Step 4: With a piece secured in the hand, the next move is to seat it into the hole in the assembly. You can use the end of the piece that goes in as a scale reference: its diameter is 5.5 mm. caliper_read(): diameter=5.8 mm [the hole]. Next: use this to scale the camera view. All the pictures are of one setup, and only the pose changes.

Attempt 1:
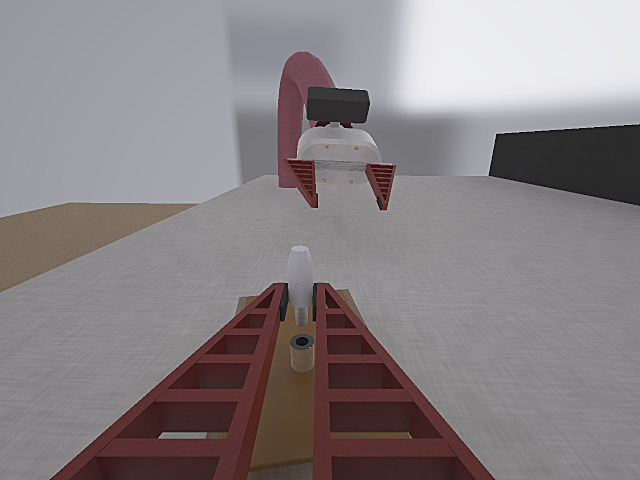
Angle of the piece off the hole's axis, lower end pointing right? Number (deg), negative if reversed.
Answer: 0
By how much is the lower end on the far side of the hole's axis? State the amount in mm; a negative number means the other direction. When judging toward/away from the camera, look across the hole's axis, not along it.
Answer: 0.0
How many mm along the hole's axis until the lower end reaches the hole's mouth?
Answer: 9.0 mm

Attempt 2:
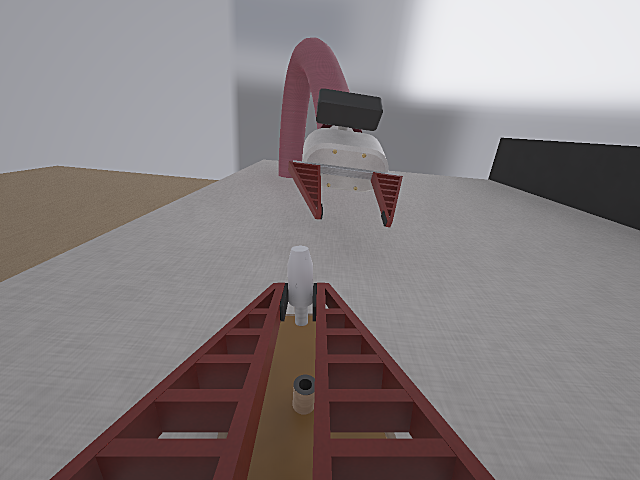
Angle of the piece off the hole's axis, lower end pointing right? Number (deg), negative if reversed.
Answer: 5
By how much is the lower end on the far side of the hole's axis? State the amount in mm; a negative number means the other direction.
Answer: 6.9
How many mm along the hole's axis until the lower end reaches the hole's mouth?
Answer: 26.8 mm

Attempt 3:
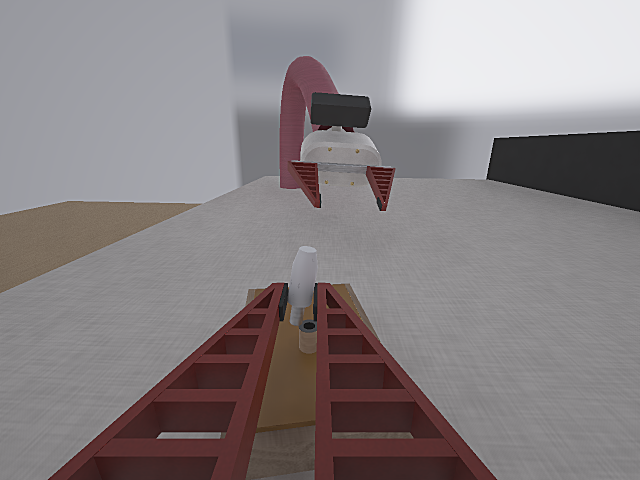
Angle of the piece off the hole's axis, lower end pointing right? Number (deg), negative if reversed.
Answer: -9
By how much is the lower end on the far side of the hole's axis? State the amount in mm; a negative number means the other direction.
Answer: -14.0
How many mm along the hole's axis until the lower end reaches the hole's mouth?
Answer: 11.4 mm

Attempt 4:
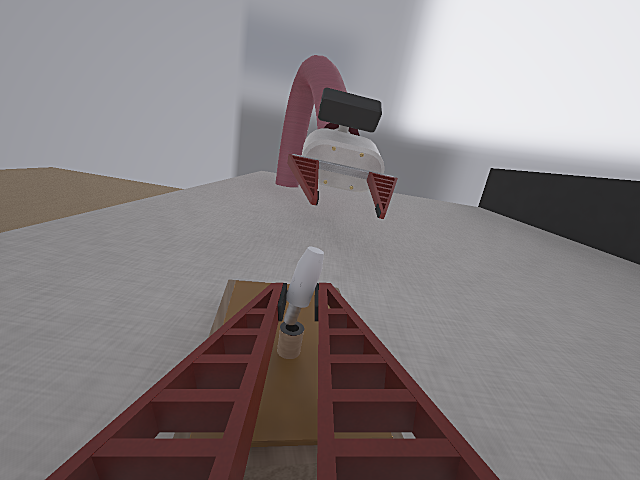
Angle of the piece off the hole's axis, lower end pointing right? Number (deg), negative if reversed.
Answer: -11
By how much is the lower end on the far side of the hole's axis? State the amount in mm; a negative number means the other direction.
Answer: -1.1
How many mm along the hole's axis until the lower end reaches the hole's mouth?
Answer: 3.0 mm
